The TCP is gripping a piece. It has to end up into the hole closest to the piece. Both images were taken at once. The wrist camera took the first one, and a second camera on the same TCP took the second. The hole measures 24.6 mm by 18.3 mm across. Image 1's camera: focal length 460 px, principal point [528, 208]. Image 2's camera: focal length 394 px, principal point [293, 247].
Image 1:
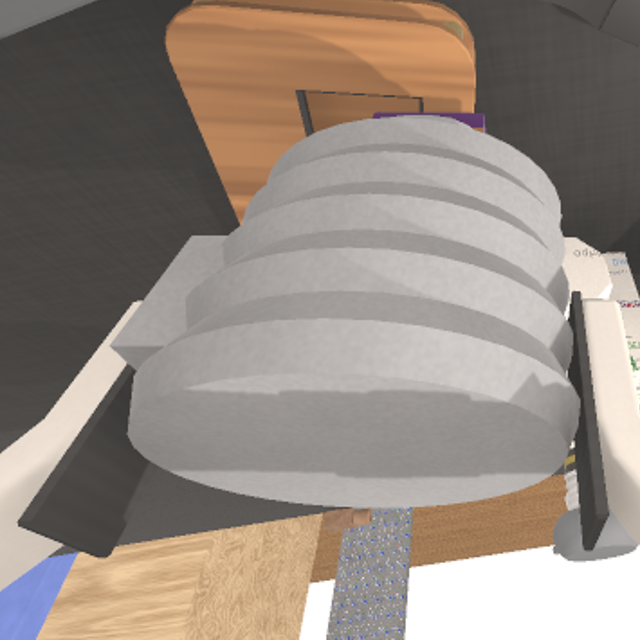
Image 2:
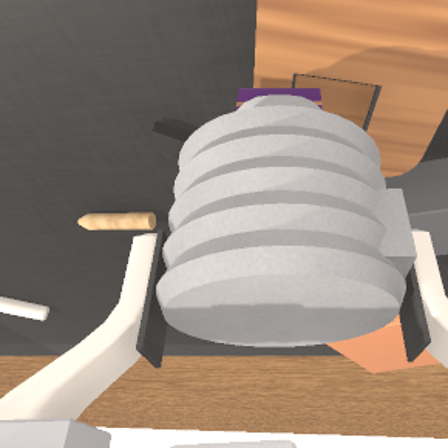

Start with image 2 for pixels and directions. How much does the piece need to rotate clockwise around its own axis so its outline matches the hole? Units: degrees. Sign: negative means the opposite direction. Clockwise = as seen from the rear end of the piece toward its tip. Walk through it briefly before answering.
Across its tip, its midline runs from [243, 111] to [316, 111]
Matched to the hole, that would run from [242, 108] to [315, 114]
So it's rolled about 6° counterclockwise
=> 6
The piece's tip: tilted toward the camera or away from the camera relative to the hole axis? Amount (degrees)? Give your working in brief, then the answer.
If it were straight, the piece would be seen about 37° from end-on
It's seen about 39° from end-on
Its rear end leans 39 - 37 = 2° away from the camera, so its tip points toward the camera
=> 2 degrees toward
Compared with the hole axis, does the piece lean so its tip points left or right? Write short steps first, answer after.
Tip at [279, 111]
50 mm back along its center line: [281, 248]
If it were straight, that would be at [263, 243]
The difference has a component of 18.0 px right
At about 4.18 px/mm, that's 18.0 / 4.18 = 4.3 mm
Its rear end leans asin(4.3 / 50) = 5° that way, so its tip points left
=> Left
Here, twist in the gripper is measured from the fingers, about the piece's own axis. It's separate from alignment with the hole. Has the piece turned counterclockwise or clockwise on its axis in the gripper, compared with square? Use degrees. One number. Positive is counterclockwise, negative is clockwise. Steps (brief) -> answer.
Across its tip, its midline runs from [243, 111] to [316, 111]
Square in the fingers, that would run from [243, 111] to [316, 111]
So it's rolled about 0°
=> 0
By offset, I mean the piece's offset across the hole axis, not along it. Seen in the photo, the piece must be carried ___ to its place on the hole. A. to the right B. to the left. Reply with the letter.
A
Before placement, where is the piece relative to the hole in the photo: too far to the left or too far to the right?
It's too far to the left.
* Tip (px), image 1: [435, 144]
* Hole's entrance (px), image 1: [365, 132]
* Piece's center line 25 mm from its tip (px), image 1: [417, 217]
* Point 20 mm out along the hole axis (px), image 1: [350, 189]
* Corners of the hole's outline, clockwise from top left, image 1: [300, 94], [418, 101], [421, 165], [316, 161]
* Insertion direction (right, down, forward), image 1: [-0.10, -0.69, 0.71]
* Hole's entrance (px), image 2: [331, 108]
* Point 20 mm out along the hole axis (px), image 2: [331, 151]
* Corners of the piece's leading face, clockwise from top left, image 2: [240, 88], [317, 87], [314, 132], [245, 132]
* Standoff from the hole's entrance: 4.2 mm
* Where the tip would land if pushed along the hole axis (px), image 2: [280, 103]
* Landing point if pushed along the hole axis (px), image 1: [435, 133]
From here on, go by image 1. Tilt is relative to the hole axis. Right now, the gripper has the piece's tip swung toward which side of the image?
Right
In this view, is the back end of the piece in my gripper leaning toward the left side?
Yes
